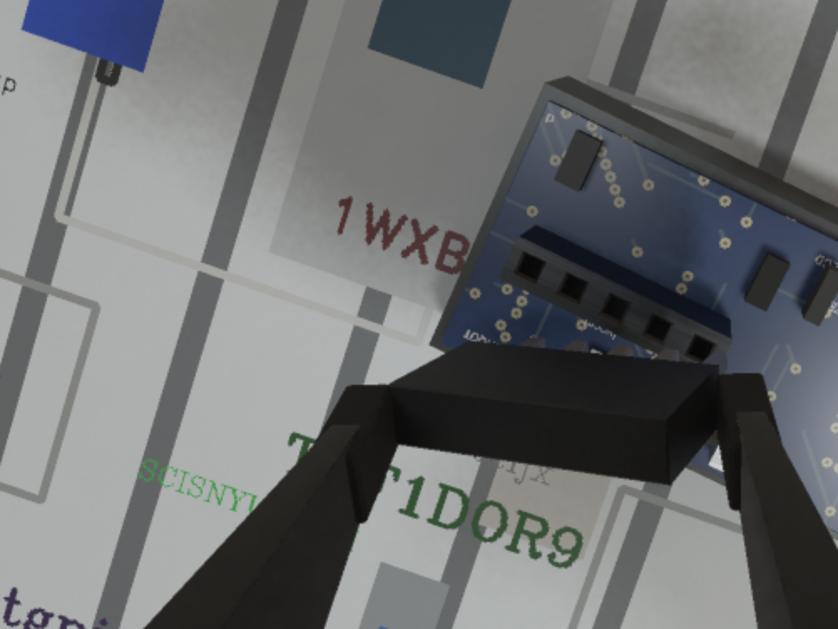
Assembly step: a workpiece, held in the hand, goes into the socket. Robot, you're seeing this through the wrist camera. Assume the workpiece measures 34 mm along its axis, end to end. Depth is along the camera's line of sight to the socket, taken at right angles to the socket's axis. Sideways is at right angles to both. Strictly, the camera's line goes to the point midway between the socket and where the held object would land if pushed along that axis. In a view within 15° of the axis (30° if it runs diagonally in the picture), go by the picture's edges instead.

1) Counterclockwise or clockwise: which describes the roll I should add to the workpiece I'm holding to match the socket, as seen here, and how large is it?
Clockwise, 27°.
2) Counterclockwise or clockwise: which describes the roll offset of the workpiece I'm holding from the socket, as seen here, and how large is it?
Counterclockwise, 27°.
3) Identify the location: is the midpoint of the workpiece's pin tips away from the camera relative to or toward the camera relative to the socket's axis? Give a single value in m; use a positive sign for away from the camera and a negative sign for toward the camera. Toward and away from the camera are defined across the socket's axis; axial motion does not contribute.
0.0043
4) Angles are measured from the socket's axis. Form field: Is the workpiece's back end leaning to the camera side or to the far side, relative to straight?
The back end leans 10° to the far side.
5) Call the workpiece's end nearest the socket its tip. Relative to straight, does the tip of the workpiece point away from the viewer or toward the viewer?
toward
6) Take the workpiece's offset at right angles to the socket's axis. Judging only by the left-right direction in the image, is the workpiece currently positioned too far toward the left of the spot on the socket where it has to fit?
No
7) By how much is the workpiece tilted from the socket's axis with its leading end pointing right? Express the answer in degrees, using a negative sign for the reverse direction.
15
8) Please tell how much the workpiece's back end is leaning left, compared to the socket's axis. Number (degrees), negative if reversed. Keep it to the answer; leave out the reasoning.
15
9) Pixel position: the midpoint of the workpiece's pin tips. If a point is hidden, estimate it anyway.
(626, 352)
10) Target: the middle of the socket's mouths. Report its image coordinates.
(615, 308)
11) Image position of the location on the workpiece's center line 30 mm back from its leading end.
(536, 421)
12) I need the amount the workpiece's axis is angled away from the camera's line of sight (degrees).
30 degrees
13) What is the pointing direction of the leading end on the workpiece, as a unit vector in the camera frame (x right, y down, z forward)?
[0.37, -0.24, 0.90]
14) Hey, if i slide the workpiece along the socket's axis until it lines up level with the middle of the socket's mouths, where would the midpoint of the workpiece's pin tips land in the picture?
(629, 341)
